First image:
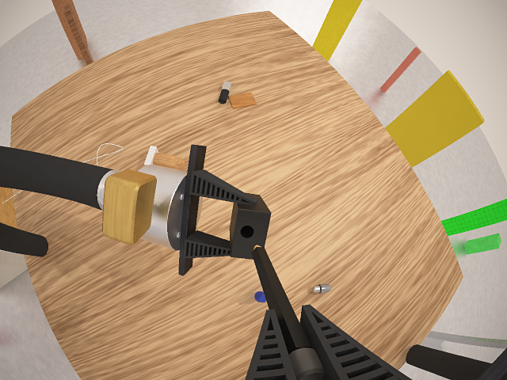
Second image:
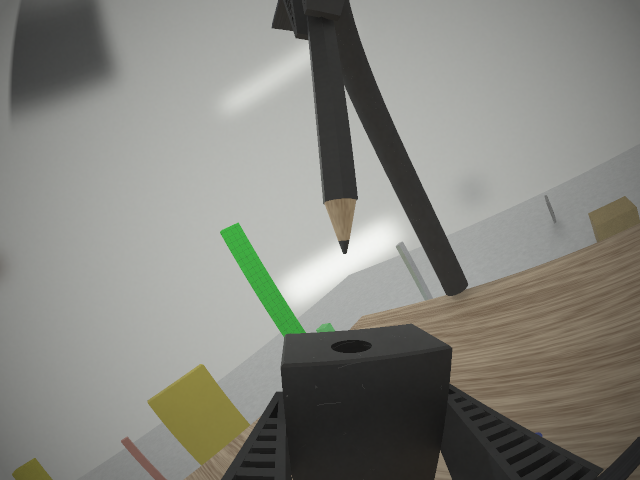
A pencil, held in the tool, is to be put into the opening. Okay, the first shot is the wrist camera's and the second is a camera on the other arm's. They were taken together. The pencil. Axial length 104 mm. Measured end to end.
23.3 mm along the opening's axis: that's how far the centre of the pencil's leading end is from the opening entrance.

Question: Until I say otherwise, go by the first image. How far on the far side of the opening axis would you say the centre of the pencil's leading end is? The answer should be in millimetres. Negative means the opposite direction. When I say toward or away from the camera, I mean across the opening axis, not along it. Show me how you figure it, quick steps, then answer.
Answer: The first image: leading end at (256, 245), opening at (247, 231)
The second image: leading end at (344, 253), opening at (351, 346)
Let g be the gap along the axis, d the offset away from the first image's camera, and s the offset to the right in the first image
s ≈ 3.7 mm
In the first image it looks 9.9 mm out along the axis: 0.37 g + 0.93 d - 0.03 s = 9.9
In the second image it looks 23.3 mm out along the axis: 0.95 g + 0.18 d + 0.27 s = 23.3
Solving: g = 23.2 mm, d = 1.5 mm
Answer: 1.5

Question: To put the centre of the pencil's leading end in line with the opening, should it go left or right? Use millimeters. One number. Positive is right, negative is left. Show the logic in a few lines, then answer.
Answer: Leading end at (256, 245), opening at (247, 231)
Gap along the axis ≈ 23.3 mm
Pushed straight in, it lands at (252, 232)
Its miss has a component of 4.9 px right
Scale that way ≈ 1.32 px/mm
Offset = 4.9 / 1.32 = 3.7 mm
Answer: -3.7

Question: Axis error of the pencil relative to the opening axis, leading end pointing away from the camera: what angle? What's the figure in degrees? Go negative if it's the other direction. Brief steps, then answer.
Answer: Leading end at (256, 245)
50 mm back along its center line: (271, 285)
If it were straight, that would be at (268, 288)
The difference has a component of 2.8 px toward the camera
At about 1.67 px/mm, that's 2.8 / 1.67 = 1.7 mm
Its back end leans asin(1.7 / 50) = 2° that way, so its leading end points away from the camera
Answer: 2

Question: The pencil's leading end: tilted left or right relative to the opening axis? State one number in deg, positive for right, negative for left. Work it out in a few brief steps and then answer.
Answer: Leading end at (256, 245)
50 mm back along its center line: (271, 285)
If it were straight, that would be at (268, 288)
The difference has a component of 3.3 px right
At about 2.16 px/mm, that's 3.3 / 2.16 = 1.5 mm
Its back end leans asin(1.5 / 50) = 2° that way, so its leading end points left
Answer: -2
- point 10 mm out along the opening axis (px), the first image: (248, 237)
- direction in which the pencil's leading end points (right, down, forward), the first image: [-0.13, -0.15, 0.98]
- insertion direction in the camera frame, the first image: [-0.11, -0.19, 0.98]
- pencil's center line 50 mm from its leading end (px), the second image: (327, 83)
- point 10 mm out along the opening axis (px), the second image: (350, 307)
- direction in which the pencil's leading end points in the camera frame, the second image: [0.08, 1.00, -0.06]
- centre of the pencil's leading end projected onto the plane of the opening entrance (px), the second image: (347, 341)

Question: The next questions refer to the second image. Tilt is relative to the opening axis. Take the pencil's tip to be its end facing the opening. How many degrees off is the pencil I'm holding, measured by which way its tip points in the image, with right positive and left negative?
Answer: 3°

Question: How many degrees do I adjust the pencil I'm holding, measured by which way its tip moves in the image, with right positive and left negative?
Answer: -3°
